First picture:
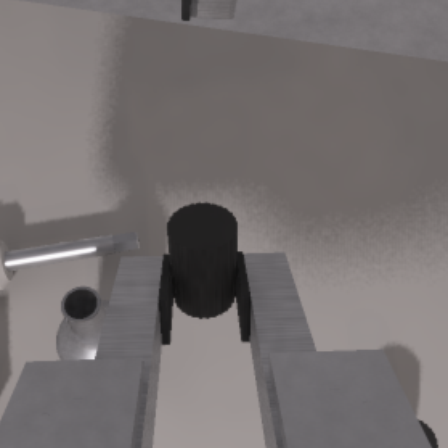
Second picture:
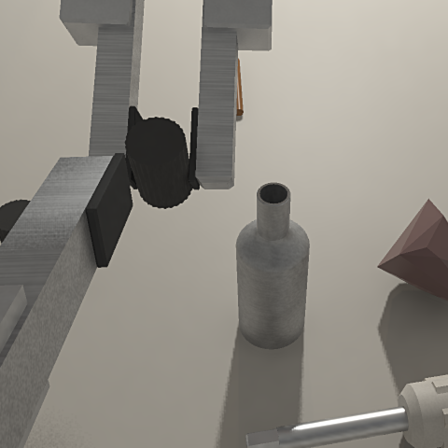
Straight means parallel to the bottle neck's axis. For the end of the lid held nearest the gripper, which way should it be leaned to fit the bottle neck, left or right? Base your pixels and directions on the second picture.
right

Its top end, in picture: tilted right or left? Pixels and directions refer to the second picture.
left

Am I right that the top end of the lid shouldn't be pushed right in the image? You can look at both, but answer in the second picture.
No

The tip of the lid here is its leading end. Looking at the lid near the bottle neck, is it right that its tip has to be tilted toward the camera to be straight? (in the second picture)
Yes

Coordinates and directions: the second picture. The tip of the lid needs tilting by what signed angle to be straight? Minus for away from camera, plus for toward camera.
+15.2°

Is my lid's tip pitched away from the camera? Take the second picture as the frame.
Yes.

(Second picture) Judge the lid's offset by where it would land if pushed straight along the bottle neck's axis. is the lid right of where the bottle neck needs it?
no

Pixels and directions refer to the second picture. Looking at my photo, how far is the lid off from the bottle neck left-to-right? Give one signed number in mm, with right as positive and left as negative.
-34 mm
